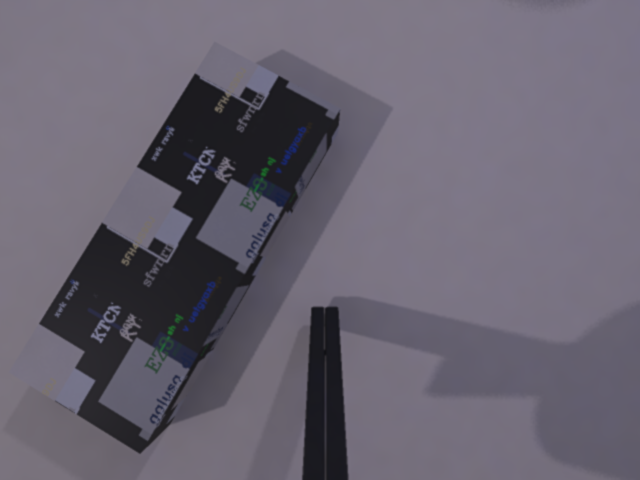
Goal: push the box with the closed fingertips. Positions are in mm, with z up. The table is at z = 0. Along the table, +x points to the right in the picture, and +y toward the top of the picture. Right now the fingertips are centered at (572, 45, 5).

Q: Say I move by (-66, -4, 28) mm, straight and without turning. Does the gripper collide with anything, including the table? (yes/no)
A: yes
